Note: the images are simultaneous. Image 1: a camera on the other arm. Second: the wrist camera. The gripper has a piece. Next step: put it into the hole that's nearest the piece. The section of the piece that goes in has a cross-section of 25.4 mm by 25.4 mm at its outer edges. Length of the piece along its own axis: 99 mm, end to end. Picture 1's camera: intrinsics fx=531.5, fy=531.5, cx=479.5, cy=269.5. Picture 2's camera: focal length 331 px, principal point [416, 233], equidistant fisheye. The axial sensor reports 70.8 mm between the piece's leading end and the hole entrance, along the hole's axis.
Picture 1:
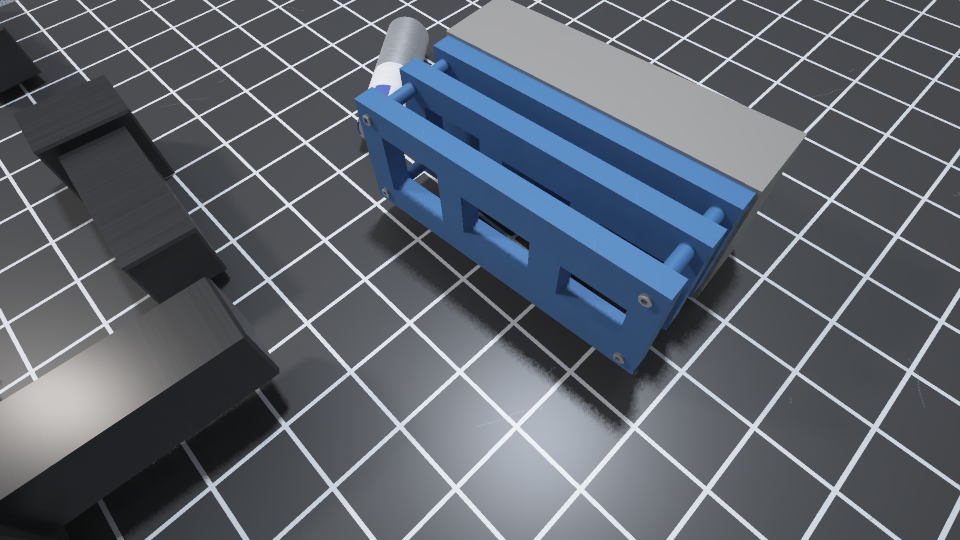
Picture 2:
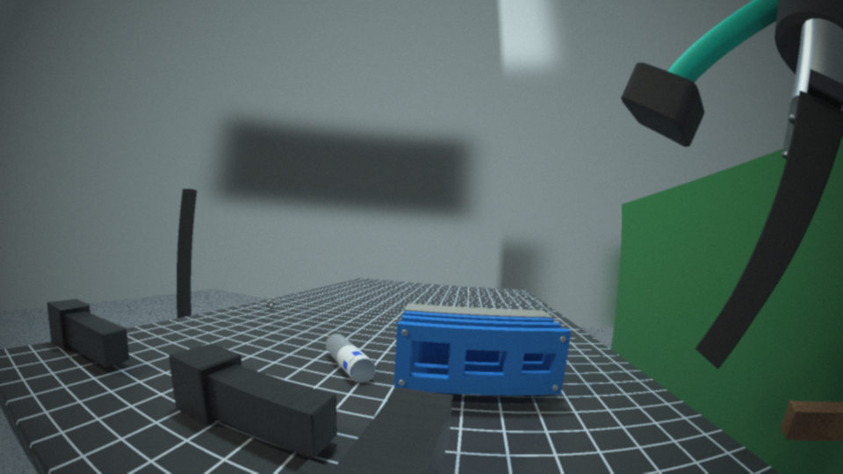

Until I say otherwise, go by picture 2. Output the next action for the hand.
Tilt the piece's tail end 9° to the right and 2° nearer to the camera, pivoting on its tip. Move the piece 0.6 mm to the left and 2.4 mm nearer to the camera. Then push it straight in.
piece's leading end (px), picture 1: [245, 324]
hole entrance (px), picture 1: [413, 182]
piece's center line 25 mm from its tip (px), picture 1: [165, 377]
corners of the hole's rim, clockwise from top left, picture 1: [381, 137], [436, 173], [443, 224], [393, 189]
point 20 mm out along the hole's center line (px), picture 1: [370, 216]
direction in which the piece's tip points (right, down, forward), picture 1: [0.77, -0.56, 0.31]
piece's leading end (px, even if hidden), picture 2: [423, 414]
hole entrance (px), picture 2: [430, 360]
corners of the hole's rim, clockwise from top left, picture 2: [411, 340], [451, 343], [448, 379], [409, 376]
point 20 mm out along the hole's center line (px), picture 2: [428, 371]
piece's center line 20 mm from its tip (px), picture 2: [412, 436]
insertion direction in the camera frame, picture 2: [0.09, 0.05, 1.00]
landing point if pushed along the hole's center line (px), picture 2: [430, 363]
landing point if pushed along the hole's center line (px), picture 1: [415, 187]
